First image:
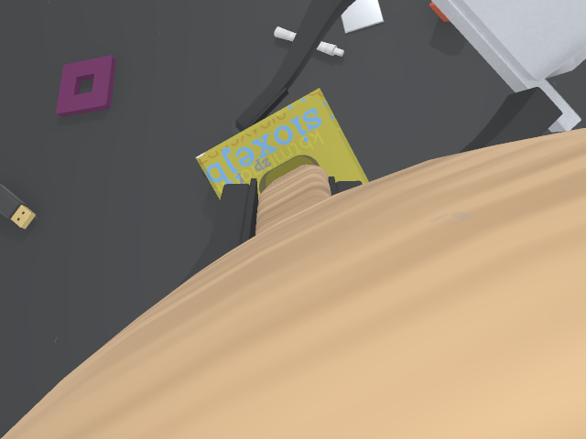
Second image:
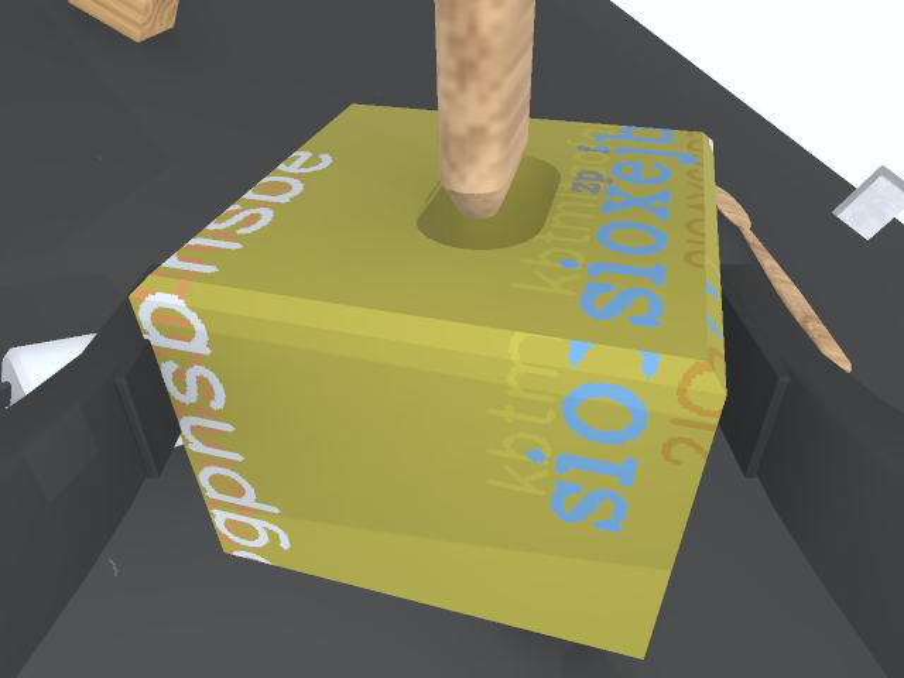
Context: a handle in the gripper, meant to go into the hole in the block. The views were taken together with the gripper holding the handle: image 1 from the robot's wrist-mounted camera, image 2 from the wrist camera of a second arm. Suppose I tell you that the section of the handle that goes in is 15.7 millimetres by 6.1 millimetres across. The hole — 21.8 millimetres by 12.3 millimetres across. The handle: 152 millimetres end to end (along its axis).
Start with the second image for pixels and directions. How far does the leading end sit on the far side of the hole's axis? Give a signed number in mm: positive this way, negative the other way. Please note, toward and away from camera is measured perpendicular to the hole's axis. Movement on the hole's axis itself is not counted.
-0.6

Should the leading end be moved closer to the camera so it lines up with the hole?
No

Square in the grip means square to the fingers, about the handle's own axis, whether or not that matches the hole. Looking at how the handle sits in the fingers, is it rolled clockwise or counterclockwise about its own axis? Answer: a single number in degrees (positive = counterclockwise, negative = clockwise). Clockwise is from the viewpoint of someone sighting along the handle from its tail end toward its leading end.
27

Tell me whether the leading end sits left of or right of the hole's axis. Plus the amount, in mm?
Left, 0.6 mm

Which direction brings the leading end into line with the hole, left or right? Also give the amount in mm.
Right, 0.6 mm
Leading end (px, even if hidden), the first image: (292, 180)
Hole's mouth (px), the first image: (290, 180)
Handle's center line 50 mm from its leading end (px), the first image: (293, 189)
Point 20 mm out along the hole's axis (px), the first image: (289, 183)
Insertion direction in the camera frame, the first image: [0.00, -0.13, 0.99]
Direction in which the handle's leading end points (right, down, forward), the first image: [0.00, -0.13, 0.99]
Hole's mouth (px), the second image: (491, 195)
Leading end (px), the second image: (485, 196)
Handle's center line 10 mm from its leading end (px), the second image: (487, 94)
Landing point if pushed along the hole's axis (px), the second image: (485, 198)
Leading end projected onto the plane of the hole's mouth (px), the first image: (292, 180)

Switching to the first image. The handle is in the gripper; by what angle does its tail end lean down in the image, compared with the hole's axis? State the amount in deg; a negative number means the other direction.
0

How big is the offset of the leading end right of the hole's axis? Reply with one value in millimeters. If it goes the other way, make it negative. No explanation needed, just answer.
0.8
